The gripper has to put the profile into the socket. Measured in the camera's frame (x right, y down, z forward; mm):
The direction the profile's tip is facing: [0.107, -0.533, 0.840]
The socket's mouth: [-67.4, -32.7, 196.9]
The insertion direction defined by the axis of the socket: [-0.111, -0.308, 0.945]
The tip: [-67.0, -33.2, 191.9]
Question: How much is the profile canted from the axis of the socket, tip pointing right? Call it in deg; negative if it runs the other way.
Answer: 12
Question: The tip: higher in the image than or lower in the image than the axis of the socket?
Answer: higher
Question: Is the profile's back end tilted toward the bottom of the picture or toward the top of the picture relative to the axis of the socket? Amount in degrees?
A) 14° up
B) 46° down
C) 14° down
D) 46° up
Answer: C
